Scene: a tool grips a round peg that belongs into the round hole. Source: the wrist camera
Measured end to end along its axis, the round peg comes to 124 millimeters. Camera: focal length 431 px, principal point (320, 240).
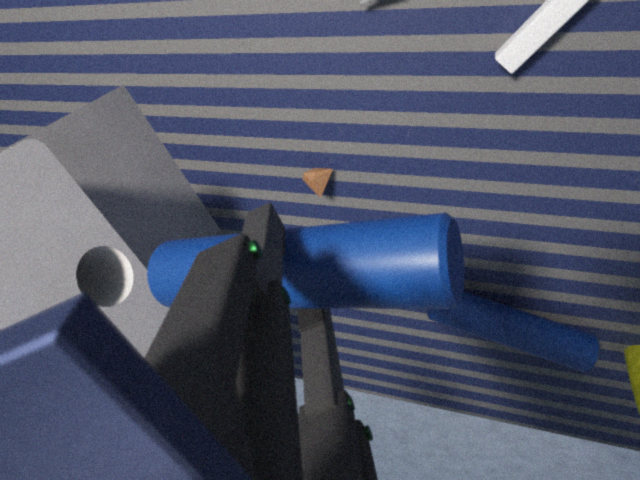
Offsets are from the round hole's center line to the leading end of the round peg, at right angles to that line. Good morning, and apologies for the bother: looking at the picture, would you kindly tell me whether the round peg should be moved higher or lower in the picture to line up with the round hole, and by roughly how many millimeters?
Higher, by 5.4 mm
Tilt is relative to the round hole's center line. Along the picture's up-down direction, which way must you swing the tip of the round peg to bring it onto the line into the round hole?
Downward
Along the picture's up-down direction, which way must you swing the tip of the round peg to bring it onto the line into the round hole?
Downward
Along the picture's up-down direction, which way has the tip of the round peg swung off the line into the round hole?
Upward
